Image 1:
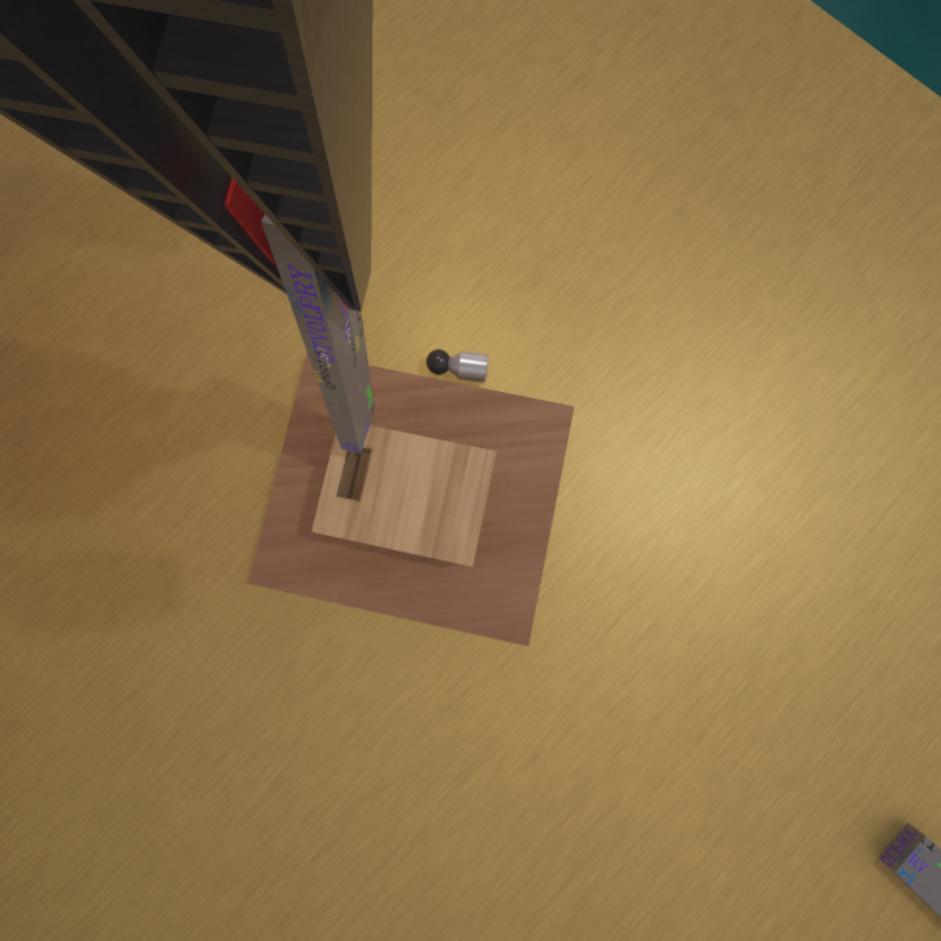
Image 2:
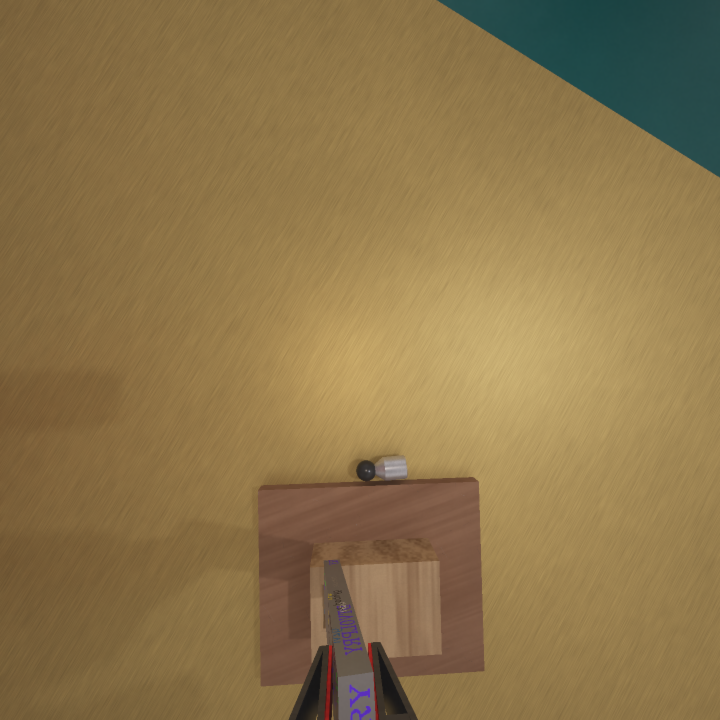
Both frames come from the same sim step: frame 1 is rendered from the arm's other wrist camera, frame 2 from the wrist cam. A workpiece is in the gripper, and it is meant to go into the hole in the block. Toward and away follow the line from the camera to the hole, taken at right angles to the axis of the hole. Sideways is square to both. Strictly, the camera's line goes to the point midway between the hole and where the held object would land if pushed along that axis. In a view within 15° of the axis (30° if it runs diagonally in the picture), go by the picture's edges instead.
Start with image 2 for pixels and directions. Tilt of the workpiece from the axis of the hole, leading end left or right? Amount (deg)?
left, 4°

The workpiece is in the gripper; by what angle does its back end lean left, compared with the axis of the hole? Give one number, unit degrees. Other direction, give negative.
-4

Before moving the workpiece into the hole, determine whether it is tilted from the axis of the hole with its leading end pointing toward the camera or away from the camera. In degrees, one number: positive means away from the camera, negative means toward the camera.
18

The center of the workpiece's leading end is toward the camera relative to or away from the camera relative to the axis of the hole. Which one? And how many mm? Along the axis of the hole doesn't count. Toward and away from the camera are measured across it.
toward, 18.5 mm

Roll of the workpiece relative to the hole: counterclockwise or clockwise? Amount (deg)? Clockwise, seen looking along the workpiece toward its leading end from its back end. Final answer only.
0°
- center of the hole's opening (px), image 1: (352, 472)
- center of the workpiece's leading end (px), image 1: (358, 429)
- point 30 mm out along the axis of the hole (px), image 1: (328, 465)
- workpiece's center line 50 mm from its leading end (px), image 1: (341, 357)
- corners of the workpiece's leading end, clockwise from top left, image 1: (356, 405), (375, 409), (360, 453), (341, 449)
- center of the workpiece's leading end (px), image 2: (331, 583)
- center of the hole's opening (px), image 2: (332, 607)
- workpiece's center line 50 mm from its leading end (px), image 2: (339, 625)
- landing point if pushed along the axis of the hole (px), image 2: (332, 573)
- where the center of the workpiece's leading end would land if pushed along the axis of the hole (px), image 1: (363, 432)

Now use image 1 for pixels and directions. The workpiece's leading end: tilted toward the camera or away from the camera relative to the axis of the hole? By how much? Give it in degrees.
away, 1°

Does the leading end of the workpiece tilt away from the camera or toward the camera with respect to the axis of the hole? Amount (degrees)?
away, 1°
